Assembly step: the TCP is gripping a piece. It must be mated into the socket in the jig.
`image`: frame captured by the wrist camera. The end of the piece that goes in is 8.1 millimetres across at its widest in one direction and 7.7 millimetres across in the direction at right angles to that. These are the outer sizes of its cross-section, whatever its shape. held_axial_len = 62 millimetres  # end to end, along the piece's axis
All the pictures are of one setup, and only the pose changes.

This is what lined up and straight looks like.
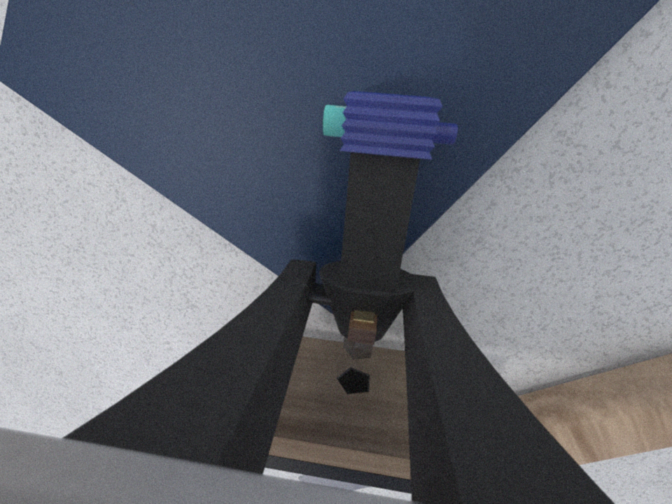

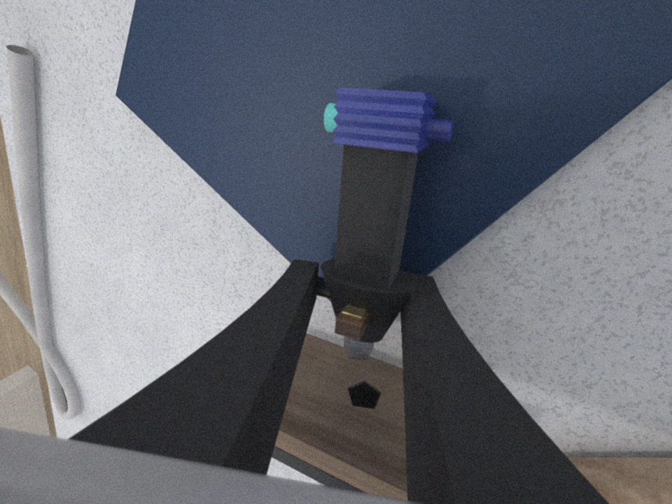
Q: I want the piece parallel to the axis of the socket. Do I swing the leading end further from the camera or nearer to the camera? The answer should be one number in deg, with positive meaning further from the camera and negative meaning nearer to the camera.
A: +3
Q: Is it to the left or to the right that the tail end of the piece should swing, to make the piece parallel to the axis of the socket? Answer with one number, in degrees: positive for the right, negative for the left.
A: +1

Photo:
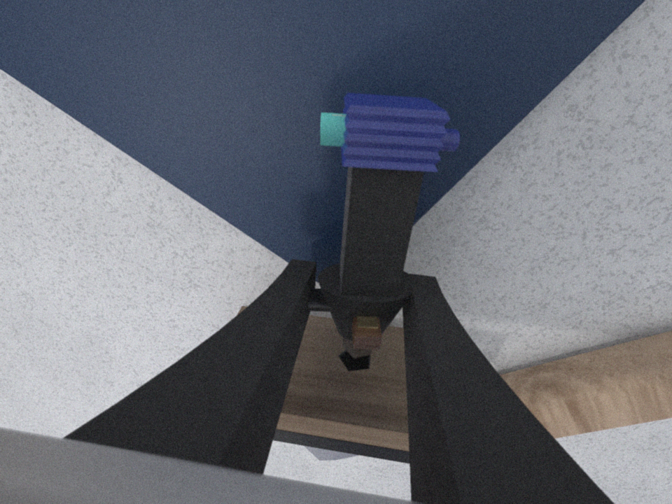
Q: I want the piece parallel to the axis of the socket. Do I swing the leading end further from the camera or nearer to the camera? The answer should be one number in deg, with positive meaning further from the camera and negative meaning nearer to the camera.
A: -1
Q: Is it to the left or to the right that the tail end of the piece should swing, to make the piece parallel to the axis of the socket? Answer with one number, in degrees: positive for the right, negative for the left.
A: 0

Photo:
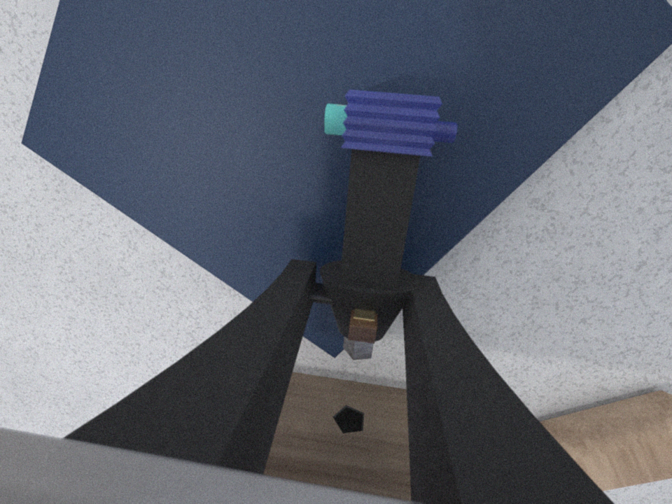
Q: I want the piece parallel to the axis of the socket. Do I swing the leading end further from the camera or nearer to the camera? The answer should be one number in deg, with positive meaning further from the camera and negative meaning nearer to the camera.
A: 0
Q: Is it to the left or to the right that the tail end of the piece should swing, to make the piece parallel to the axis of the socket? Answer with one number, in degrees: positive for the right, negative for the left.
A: 0

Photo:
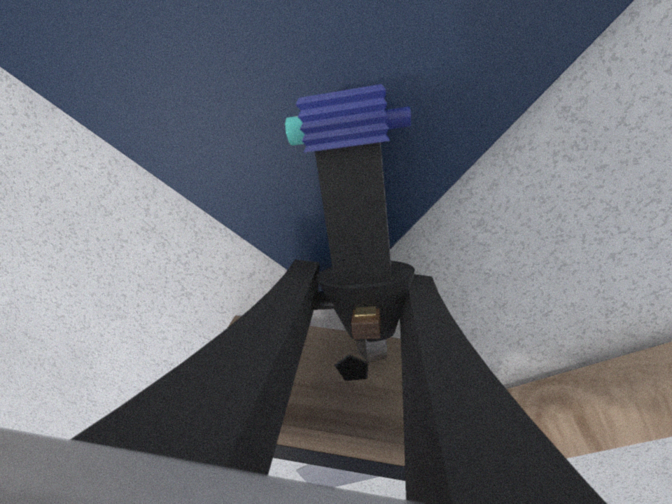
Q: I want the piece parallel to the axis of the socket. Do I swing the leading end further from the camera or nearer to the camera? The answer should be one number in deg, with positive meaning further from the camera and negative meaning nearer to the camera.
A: +5
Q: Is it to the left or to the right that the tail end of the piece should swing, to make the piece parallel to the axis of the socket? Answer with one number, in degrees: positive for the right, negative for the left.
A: +13
